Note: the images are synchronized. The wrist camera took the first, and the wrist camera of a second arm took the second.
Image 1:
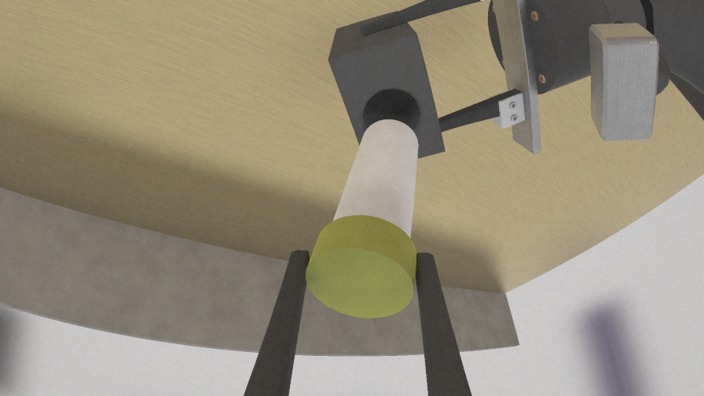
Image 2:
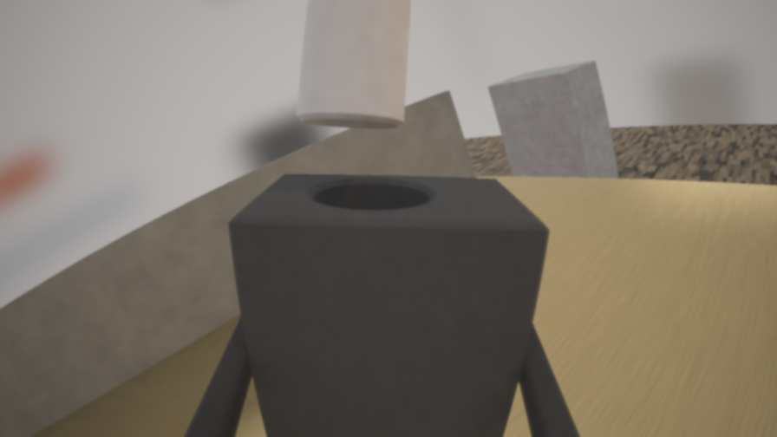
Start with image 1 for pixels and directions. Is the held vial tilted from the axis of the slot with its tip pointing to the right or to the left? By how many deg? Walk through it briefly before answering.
Tip at (390, 143)
50 mm back along its center line: (371, 228)
If it were straight, that would be at (404, 228)
The difference has a component of 32.0 px to the left
At about 3.54 px/mm, that's 32.0 / 3.54 = 9.0 mm
Its back end leans asin(9.0 / 50) = 10° that way, so its tip points to the right
Answer: Right, 10°
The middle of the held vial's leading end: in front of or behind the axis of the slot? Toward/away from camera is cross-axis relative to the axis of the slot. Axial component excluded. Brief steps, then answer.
Image 1: tip at (390, 143), slot at (392, 116)
Image 2: tip at (349, 124), slot at (371, 191)
Let g be the gap along the axis, d the offset away from image 1's camera, and s the offset to the right in image 1
s ≈ -2.8 mm
In image 1 it looks 10.2 mm out along the axis: 0.41 g + 0.91 d + 0.02 s = 10.2
In image 2 it looks 13.9 mm out along the axis: 0.97 g + 0.03 d - 0.25 s = 13.9
Solving: g = 13.4 mm, d = 5.2 mm
Answer: Behind
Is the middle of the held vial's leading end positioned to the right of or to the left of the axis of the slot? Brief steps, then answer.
Tip at (390, 143), slot at (392, 116)
Gap along the axis ≈ 13.5 mm
Pushed straight in, it lands at (387, 128)
Its miss has a component of 6.7 px to the left
Scale that way ≈ 2.37 px/mm
Offset = 6.7 / 2.37 = 2.8 mm
Answer: Left
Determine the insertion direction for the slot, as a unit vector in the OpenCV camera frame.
[0.01, -0.60, 0.80]
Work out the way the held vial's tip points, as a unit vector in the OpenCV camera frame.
[0.19, -0.60, 0.78]
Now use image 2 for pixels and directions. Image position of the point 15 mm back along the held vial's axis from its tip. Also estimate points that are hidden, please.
(355, 54)
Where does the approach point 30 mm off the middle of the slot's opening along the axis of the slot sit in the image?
(373, 43)
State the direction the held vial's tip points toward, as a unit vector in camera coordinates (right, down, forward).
[-0.06, 0.99, 0.14]
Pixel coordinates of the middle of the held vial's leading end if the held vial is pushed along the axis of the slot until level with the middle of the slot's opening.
(349, 187)
